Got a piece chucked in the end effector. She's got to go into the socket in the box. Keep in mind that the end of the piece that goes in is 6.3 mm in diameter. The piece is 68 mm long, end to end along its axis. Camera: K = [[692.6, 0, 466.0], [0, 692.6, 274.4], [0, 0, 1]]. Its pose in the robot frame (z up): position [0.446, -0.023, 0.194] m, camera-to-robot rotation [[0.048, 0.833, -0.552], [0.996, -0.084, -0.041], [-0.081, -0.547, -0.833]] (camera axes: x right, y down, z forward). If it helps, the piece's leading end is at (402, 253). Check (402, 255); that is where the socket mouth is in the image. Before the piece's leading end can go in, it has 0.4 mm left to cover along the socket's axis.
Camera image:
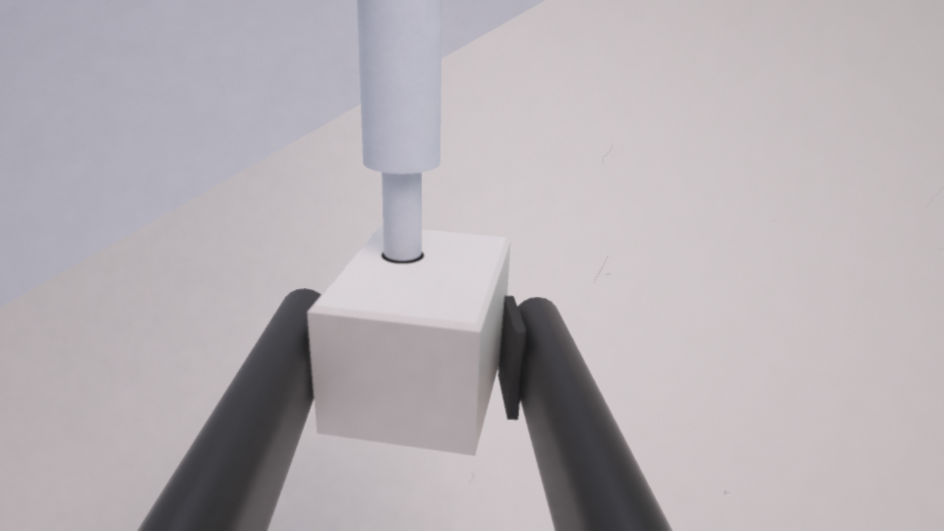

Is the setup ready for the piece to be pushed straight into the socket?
Yes. It's lined up and straight, so guide it straight in.
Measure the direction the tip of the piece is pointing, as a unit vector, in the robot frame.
[0.52, -0.12, -0.85]
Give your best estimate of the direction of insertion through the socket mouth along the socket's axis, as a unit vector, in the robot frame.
[0.52, -0.12, -0.85]
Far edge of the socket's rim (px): (402, 246)
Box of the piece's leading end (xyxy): [383, 245, 421, 260]
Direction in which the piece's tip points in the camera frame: [-0.03, 0.91, 0.42]
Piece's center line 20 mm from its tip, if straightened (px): (401, 133)
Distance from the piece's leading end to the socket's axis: 0.0 mm
